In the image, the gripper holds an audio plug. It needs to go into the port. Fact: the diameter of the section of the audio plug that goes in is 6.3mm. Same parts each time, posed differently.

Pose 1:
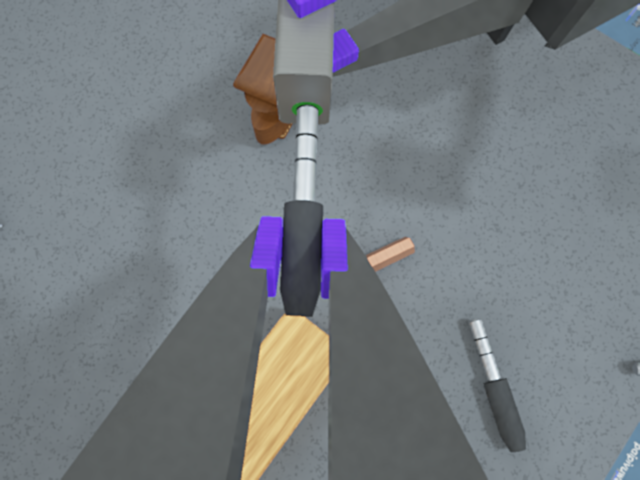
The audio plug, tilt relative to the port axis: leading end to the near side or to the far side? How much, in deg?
2° to the near side

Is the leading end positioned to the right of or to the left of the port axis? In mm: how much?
0 mm

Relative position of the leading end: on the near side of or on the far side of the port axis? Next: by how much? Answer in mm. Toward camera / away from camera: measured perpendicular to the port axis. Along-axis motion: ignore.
2 mm to the near side
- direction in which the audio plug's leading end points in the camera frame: [0.03, -0.98, 0.20]

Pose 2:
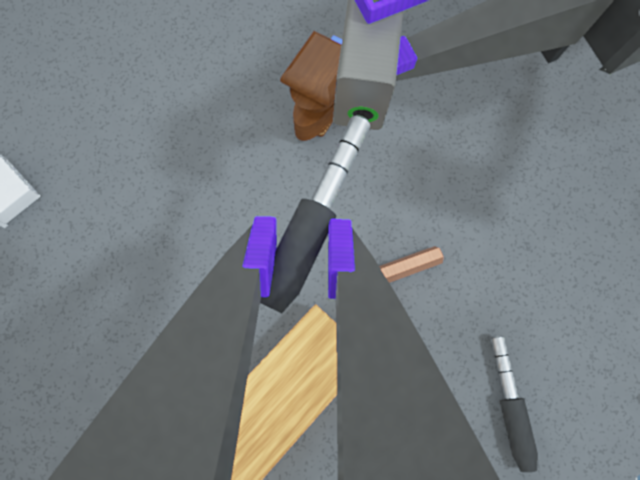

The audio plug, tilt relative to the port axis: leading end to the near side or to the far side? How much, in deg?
1° to the near side

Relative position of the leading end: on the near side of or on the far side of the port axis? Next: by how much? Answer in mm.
3 mm to the near side
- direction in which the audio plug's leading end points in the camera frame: [0.43, -0.89, 0.18]

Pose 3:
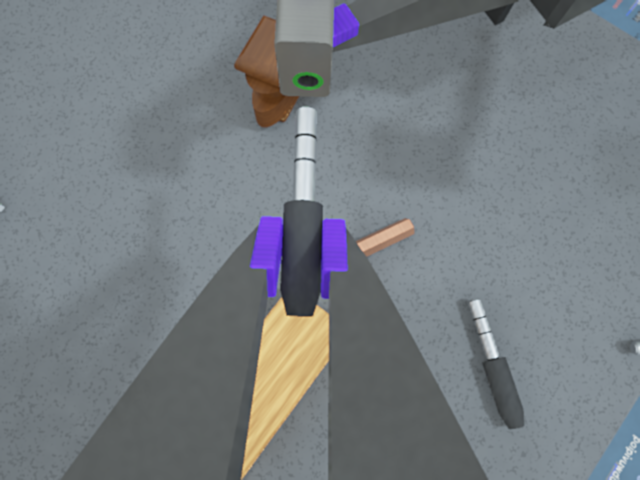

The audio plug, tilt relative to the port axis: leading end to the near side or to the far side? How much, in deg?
1° to the near side

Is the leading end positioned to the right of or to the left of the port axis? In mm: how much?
0 mm

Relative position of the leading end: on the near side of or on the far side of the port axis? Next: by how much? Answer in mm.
1 mm to the near side
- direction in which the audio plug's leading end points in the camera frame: [0.02, -0.98, 0.21]

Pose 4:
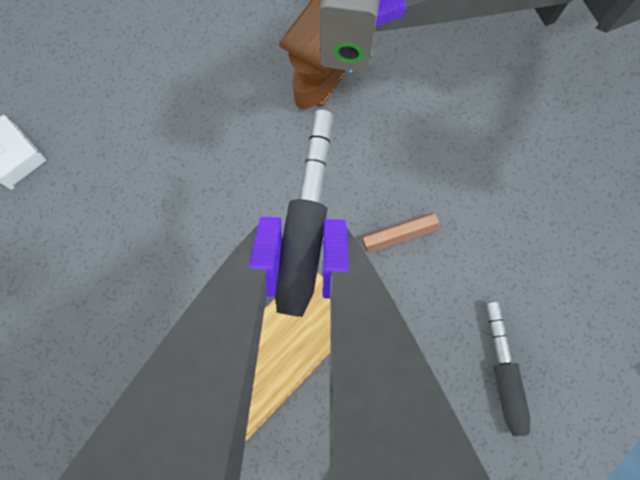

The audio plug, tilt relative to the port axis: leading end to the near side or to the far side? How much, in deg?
1° to the far side

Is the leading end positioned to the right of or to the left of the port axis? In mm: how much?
4 mm left

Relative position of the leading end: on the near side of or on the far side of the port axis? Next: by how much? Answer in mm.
1 mm to the far side
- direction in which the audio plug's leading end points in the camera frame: [0.15, -0.96, 0.24]

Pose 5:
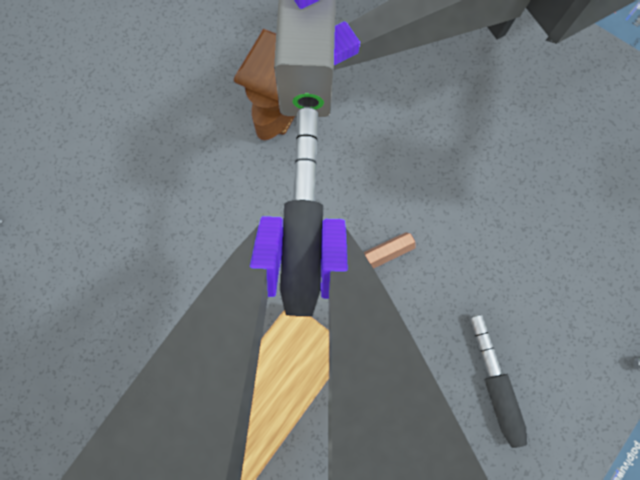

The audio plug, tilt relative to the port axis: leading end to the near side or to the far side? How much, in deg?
0°

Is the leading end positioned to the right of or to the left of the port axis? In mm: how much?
0 mm

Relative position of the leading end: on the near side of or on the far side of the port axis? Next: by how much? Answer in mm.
0 mm
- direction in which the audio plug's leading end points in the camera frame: [0.03, -0.97, 0.23]

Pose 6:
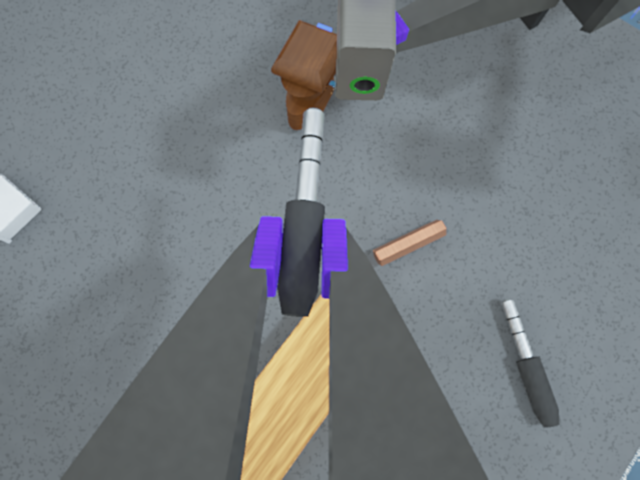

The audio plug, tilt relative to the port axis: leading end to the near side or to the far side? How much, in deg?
1° to the far side

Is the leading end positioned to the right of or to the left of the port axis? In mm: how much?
15 mm left

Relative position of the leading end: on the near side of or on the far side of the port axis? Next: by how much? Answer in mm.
4 mm to the near side
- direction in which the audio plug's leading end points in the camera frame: [0.08, -0.97, 0.24]

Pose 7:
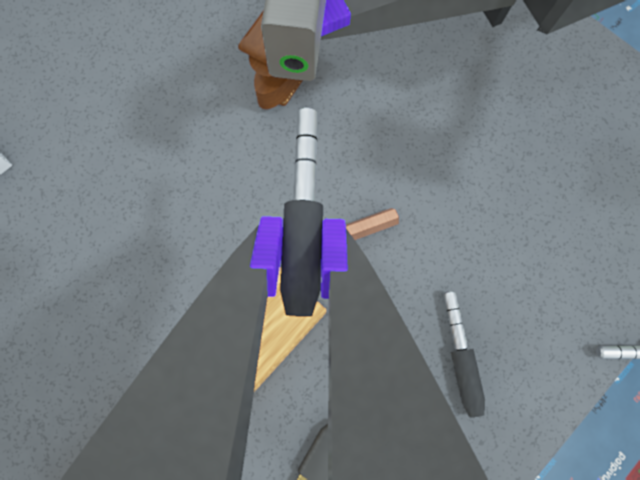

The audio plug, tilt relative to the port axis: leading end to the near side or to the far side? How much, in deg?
2° to the far side

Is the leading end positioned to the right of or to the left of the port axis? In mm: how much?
6 mm right

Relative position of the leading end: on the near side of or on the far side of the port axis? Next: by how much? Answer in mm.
8 mm to the near side
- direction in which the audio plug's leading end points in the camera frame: [0.03, -0.97, 0.23]

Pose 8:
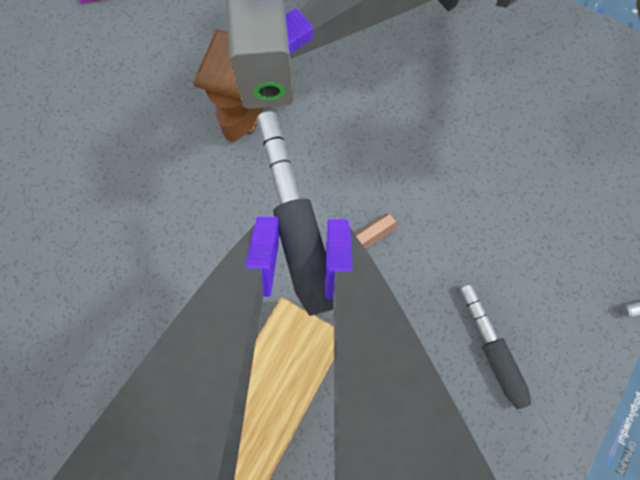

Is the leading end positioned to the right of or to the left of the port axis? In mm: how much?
2 mm left

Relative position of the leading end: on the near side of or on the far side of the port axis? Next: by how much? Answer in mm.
1 mm to the far side
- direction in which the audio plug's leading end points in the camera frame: [-0.28, -0.94, 0.22]
